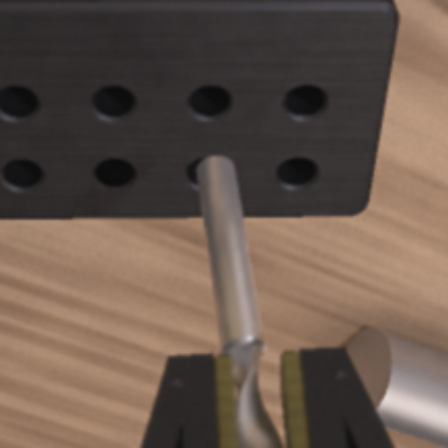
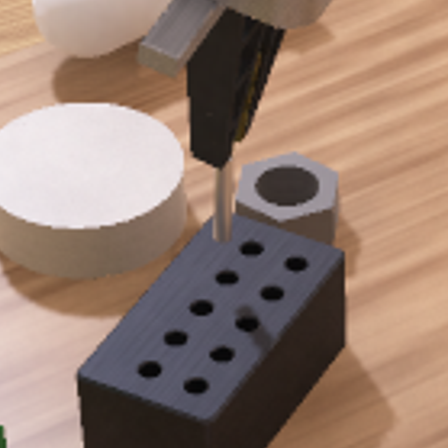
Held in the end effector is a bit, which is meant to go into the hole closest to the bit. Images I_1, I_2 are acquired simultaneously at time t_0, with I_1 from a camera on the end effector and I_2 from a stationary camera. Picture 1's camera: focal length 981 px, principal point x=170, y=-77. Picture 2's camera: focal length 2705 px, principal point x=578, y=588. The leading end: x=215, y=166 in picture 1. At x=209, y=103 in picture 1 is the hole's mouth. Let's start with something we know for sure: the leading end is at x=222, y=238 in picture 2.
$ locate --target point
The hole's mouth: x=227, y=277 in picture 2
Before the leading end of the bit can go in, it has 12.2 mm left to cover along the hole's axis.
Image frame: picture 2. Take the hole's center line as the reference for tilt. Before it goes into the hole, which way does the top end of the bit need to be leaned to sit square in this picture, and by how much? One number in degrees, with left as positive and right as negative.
3°
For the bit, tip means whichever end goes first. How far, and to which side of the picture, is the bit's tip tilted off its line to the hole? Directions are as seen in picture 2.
3° to the left
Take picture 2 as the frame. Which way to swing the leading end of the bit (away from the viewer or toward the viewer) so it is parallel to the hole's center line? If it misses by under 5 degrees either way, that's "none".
none
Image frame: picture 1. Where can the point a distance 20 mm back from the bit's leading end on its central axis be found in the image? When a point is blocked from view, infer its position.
x=237, y=312
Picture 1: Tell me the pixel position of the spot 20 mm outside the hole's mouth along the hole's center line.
x=221, y=220
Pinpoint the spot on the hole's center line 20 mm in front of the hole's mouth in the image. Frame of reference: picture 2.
x=223, y=213
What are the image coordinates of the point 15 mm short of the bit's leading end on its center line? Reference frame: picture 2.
x=223, y=188
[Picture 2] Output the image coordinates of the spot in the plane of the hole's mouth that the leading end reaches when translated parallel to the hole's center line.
x=224, y=277
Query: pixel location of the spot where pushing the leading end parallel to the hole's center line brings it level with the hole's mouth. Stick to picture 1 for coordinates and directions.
x=208, y=100
